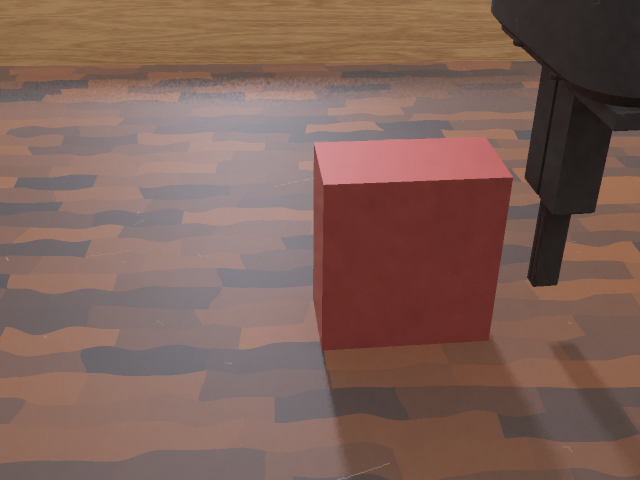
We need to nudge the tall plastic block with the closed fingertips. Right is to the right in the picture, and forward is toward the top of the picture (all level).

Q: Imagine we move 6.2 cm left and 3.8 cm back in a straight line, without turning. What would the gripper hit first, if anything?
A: The tall plastic block
